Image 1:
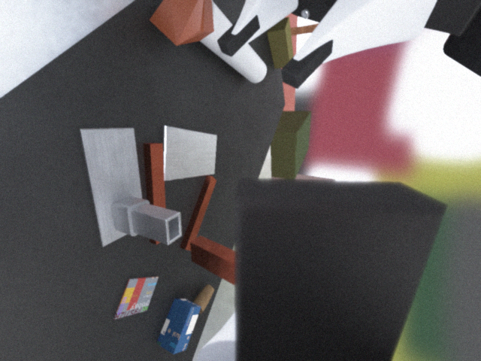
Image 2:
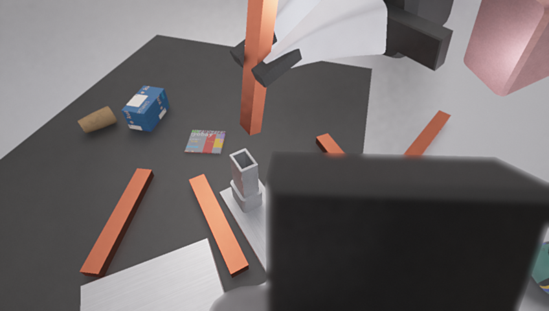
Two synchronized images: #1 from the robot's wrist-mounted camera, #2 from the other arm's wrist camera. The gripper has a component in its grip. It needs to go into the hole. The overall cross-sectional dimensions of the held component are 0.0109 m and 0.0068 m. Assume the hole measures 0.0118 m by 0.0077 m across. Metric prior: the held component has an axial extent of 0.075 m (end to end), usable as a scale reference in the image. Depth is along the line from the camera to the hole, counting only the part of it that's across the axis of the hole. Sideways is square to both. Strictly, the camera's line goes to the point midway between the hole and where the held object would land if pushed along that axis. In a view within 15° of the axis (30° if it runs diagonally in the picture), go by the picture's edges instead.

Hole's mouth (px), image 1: (174, 228)
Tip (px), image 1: (196, 248)
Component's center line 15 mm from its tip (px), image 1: (219, 260)
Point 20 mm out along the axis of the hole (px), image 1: (204, 237)
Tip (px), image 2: (249, 128)
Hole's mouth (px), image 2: (243, 159)
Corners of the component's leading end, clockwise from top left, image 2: (239, 124), (250, 121), (260, 132), (249, 135)
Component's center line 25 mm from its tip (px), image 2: (253, 87)
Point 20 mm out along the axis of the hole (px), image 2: (240, 134)
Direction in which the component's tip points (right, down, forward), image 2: [-0.14, 0.72, 0.68]
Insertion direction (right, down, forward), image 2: [-0.01, 0.67, 0.74]
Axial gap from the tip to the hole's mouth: 19.8 mm
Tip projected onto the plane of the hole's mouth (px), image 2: (251, 152)
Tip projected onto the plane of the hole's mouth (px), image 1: (165, 237)
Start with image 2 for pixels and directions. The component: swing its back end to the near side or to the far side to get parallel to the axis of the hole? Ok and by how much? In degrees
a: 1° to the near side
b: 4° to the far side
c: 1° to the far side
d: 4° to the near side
d
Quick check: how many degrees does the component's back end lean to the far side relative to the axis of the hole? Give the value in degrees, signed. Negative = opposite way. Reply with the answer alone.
4
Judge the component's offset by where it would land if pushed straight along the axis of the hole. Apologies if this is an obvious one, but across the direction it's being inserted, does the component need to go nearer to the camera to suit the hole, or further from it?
nearer
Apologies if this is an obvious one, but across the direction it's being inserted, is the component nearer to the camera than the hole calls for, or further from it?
further
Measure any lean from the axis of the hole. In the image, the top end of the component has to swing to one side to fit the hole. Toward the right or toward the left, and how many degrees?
Toward the left, 8°
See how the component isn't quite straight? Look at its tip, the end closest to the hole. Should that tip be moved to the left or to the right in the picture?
Right
